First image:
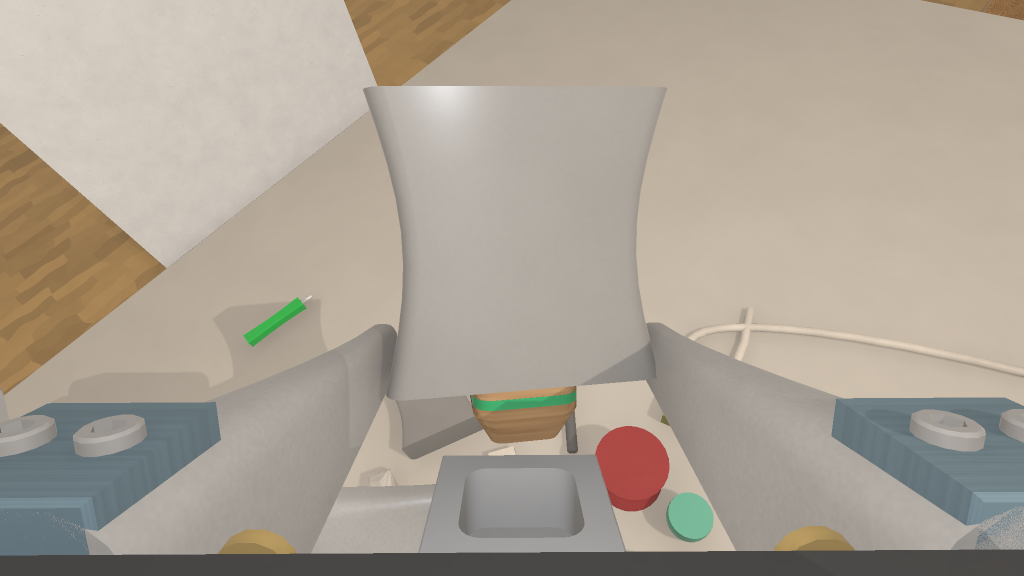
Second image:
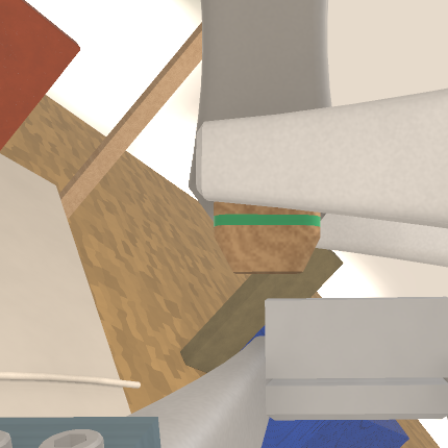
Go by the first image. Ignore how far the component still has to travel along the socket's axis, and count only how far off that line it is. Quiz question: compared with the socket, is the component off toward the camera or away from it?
Away from it
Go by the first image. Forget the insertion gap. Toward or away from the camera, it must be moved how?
Toward the camera
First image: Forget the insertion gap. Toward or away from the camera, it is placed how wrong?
Too far away from the camera
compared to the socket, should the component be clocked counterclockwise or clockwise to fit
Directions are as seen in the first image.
clockwise
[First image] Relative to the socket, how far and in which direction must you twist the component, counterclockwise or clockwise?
Twist it 9° clockwise.
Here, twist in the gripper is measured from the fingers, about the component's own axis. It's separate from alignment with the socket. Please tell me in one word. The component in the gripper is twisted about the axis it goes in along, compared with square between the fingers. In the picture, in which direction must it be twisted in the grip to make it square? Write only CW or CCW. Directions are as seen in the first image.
CW
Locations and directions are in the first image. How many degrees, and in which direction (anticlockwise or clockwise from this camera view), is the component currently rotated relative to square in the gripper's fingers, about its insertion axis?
9°, anticlockwise
